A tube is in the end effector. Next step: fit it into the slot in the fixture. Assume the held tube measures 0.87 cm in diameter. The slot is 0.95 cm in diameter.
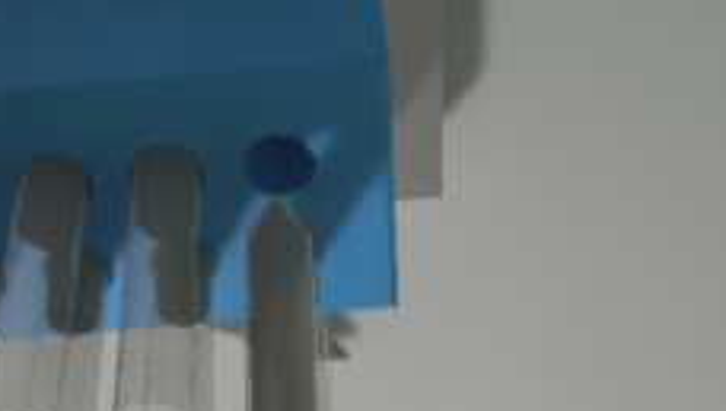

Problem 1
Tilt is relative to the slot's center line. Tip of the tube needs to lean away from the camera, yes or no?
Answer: Yes

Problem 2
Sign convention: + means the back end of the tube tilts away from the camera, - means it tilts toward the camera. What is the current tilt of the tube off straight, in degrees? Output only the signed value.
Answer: +2

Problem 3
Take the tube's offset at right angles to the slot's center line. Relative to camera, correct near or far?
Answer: Near

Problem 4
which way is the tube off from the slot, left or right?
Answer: left

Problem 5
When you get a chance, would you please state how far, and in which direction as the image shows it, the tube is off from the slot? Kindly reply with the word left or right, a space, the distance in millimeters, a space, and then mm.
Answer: left 1 mm

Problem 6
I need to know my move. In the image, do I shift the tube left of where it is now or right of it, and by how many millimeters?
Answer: Right of it, 1 mm
